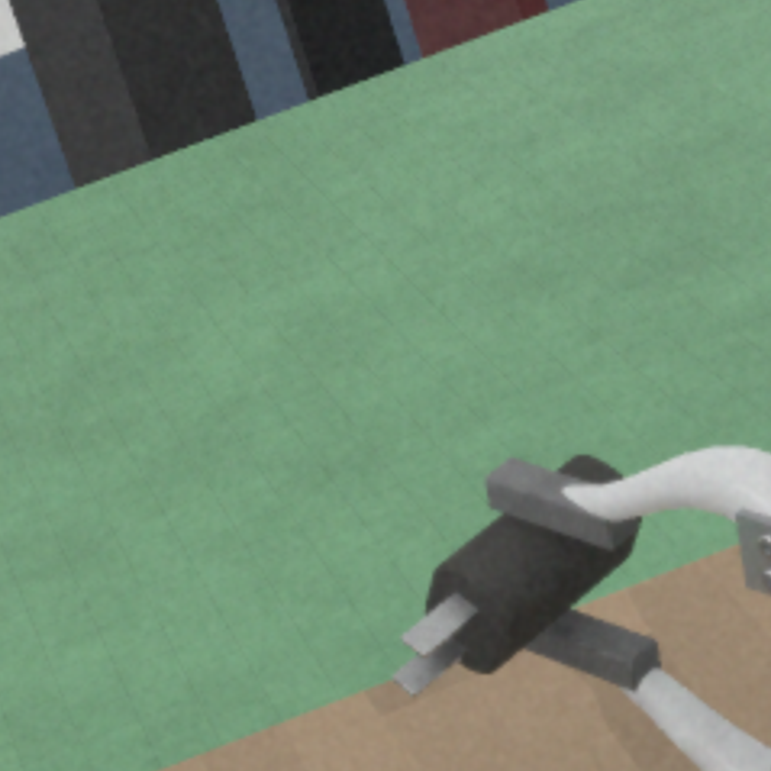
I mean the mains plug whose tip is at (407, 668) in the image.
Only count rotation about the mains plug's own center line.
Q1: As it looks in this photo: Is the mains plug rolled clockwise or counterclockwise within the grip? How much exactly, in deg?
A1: Clockwise, 24°

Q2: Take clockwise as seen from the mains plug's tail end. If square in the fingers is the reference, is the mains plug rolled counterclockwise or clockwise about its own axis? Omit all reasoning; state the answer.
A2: Counterclockwise
